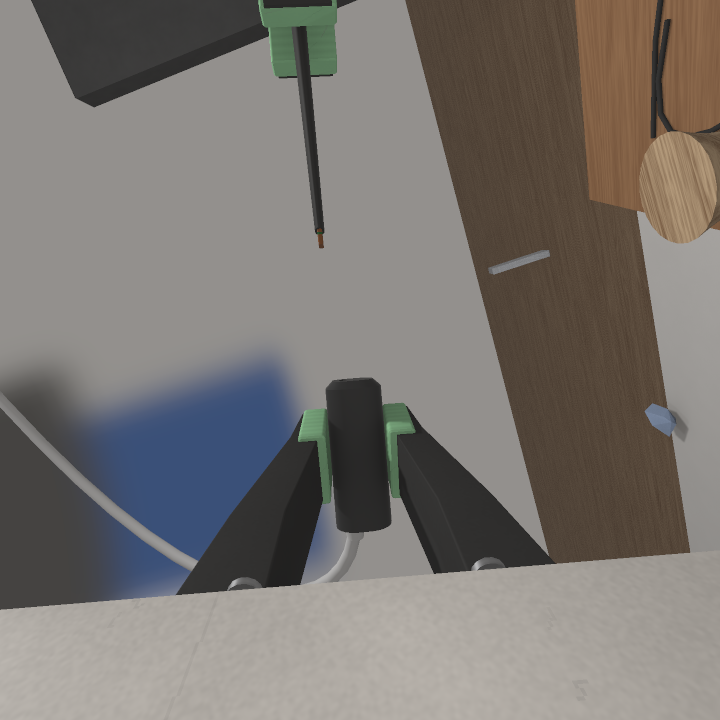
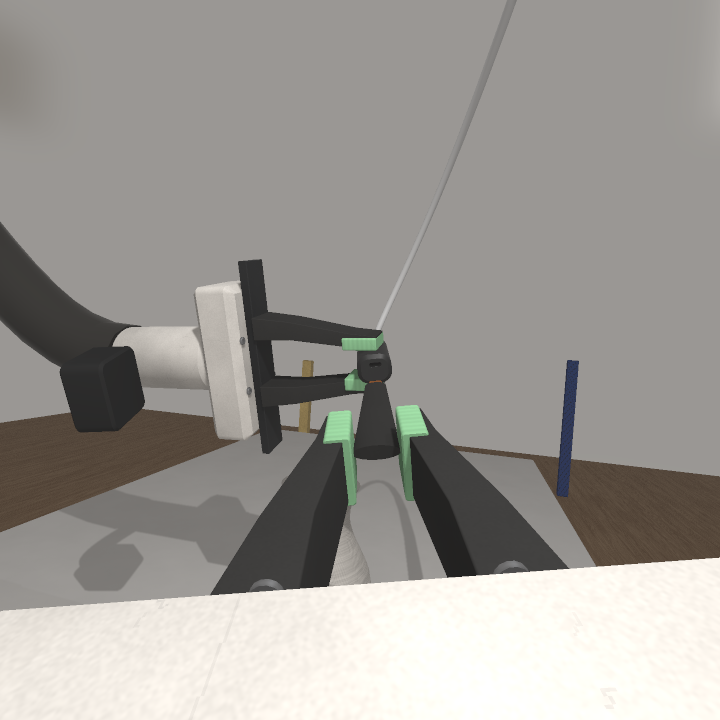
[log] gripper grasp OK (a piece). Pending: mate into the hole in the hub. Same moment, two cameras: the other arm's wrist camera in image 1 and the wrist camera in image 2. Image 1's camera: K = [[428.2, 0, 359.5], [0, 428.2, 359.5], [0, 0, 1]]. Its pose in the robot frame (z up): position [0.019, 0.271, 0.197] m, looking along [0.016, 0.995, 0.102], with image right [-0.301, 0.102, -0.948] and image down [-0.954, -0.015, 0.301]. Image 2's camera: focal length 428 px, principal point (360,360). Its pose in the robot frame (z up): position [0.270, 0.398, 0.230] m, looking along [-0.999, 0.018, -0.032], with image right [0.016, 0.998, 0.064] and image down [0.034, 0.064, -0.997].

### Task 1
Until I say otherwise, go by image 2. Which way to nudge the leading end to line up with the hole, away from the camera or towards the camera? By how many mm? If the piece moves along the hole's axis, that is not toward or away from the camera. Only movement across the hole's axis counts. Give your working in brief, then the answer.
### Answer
Image 2: leading end at (375,382), hole at (375,364)
Image 1: leading end at (321,246), hole at (342,380)
Let g be the gap along the axis, d the offset away from image 2's camera, and s the offset to the right in image 2
s ≈ -1.2 mm
In image 2 it looks 8.5 mm out along the axis: 0.27 g + 0.96 d + 0.01 s = 8.5
In image 1 it looks 44.5 mm out along the axis: 1.0 g + 0.05 s = 44.5
Solving: g = 44.6 mm, d = -3.7 mm
Final answer: Away, 3.7 mm

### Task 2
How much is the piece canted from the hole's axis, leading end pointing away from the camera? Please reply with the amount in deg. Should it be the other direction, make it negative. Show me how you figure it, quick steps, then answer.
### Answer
Leading end at (375,382)
50 mm back along its center line: (376,420)
If it were straight, that would be at (380,423)
The difference has a component of 2.7 px towards the camera
At about 2.47 px/mm, that's 2.7 / 2.47 = 1.1 mm
Its back end leans asin(1.1 / 50) = 1° that way, so its leading end points away from the camera
Final answer: 1

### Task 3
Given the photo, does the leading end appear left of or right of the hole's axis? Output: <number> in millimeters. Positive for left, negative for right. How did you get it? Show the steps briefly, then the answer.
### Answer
Leading end at (375,382), hole at (375,364)
Gap along the axis ≈ 44.6 mm
Pushed straight in, it lands at (372,359)
Its miss has a component of 2.0 px left
Scale that way ≈ 1.69 px/mm
Offset = 2.0 / 1.69 = 1.2 mm
Final answer: 1.2

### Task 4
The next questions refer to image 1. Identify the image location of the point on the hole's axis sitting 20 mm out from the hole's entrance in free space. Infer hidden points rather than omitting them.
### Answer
(338,320)

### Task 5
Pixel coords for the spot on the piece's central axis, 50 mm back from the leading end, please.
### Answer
(305,91)

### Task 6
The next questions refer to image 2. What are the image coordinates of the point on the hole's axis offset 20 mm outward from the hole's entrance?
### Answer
(376,374)

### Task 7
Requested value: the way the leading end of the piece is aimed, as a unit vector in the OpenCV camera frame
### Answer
[0.03, -0.24, 0.97]

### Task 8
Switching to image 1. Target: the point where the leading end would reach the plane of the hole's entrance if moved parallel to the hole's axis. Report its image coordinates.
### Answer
(332,381)

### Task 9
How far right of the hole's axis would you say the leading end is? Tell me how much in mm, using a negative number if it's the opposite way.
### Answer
-3.6

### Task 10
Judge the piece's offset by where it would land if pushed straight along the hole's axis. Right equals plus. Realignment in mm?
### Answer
3.6 mm
